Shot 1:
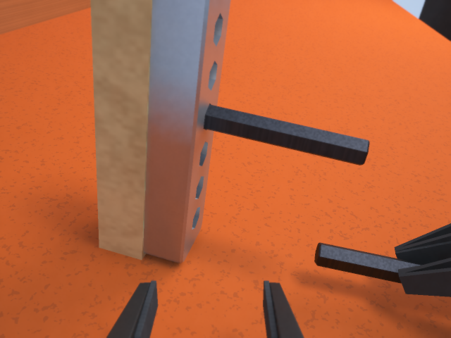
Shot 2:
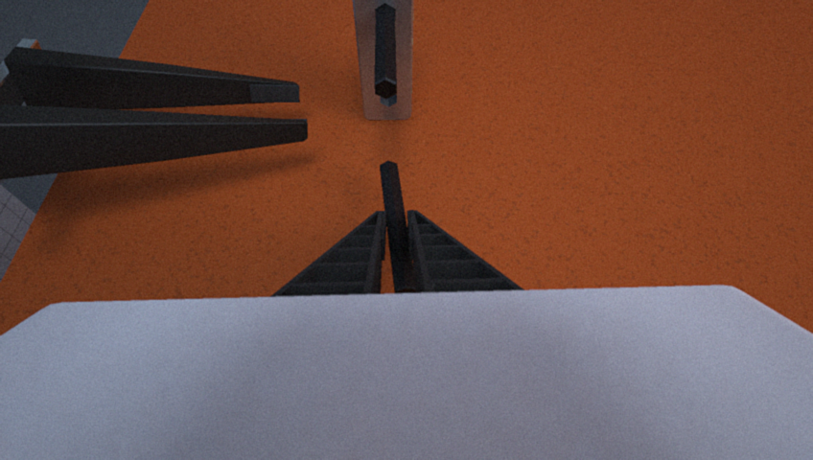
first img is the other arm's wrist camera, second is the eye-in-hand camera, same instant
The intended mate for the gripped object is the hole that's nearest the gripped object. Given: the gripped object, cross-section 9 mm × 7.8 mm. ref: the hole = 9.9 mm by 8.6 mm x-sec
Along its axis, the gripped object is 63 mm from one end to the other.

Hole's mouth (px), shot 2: (388, 98)
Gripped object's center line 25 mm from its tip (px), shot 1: (385, 267)
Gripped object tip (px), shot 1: (316, 253)
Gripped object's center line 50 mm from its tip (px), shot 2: (401, 262)
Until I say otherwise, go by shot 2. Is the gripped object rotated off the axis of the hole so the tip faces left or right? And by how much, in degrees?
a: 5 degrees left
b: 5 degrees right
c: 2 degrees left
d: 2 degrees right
a
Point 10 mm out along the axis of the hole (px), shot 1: (221, 224)
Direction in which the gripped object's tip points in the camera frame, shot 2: [-0.12, -0.80, 0.58]
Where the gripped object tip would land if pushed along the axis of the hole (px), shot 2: (387, 100)
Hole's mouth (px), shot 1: (196, 218)
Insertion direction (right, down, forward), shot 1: [-0.96, -0.24, 0.15]
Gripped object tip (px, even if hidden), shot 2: (388, 166)
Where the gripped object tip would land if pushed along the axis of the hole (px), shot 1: (195, 220)
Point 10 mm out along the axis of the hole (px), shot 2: (388, 111)
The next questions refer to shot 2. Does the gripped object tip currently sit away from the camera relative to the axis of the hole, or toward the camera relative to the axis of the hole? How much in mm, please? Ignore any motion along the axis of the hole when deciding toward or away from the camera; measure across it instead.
Away, 1.0 mm
